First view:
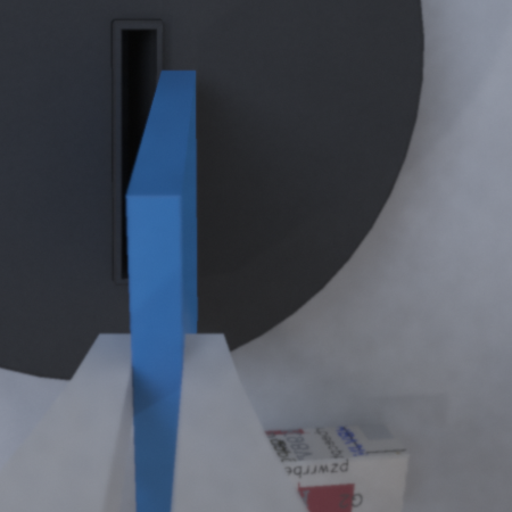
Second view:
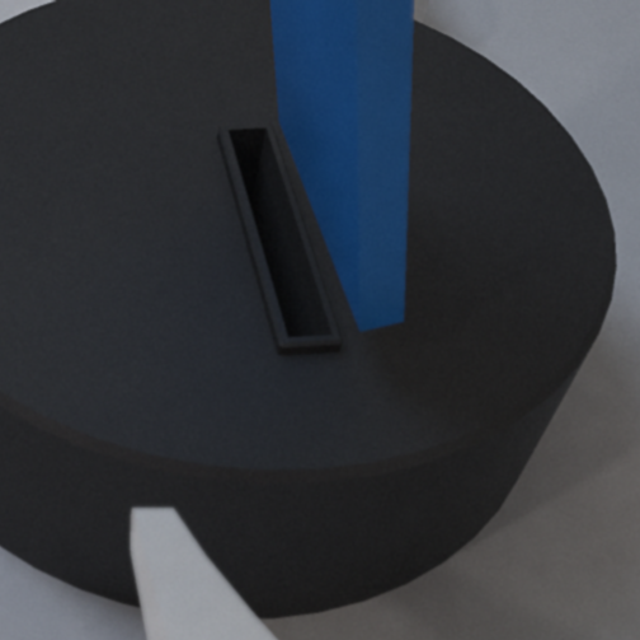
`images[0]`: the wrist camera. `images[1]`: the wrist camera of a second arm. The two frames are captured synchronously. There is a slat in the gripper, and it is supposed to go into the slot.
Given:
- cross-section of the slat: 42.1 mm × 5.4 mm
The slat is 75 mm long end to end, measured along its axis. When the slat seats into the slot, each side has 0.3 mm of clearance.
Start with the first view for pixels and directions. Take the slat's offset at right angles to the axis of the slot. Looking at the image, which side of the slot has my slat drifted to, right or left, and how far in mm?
Right, 6 mm
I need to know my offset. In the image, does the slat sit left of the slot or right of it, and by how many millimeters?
Right of it, 6 mm
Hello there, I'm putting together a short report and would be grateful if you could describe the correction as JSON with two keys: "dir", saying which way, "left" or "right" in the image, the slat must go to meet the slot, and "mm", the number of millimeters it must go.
{"dir": "left", "mm": 6}
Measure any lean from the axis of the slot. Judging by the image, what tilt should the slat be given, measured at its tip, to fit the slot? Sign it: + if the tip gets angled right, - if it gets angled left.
-13°
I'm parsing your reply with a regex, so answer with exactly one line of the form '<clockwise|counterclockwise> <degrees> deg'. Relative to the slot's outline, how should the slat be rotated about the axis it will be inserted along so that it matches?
clockwise 2 deg
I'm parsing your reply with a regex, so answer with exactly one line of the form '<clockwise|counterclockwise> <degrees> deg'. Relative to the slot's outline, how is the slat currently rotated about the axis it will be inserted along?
counterclockwise 2 deg
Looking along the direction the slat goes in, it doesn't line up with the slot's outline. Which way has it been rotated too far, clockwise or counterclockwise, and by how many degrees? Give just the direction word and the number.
counterclockwise 2
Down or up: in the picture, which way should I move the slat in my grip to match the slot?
up
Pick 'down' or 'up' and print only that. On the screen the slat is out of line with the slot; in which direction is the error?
down
